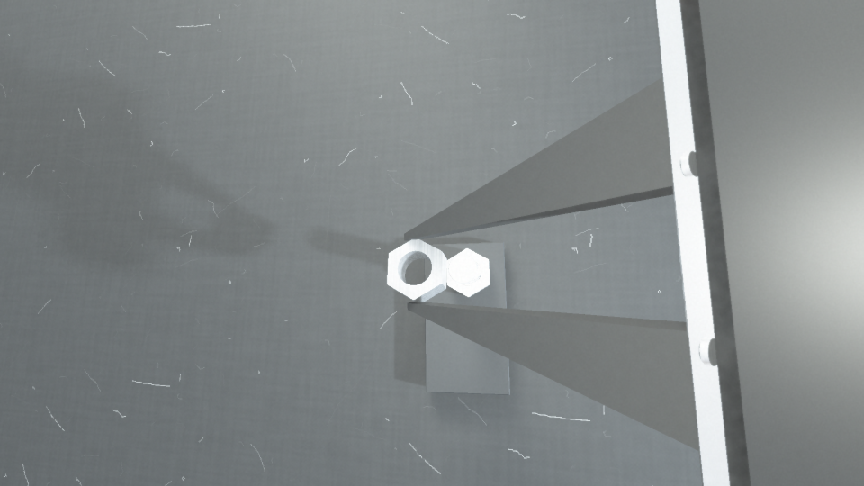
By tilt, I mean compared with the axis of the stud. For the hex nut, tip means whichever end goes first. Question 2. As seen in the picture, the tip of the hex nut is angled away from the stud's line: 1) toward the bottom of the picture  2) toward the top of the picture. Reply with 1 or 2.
1
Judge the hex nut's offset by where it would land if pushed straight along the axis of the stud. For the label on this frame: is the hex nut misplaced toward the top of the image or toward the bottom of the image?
Bottom
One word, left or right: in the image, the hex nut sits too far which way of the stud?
left
